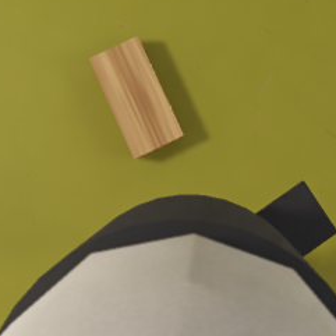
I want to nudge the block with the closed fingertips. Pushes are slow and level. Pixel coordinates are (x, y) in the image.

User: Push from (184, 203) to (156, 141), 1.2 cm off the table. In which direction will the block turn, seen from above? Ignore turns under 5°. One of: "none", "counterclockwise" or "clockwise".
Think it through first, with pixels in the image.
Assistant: In the image, it goes mostly up.
The center of mass is at (137, 97).
The push's line passes through the center of mass.
Pushing up, through the center of mass, slides it with almost no turn.
Answer: none
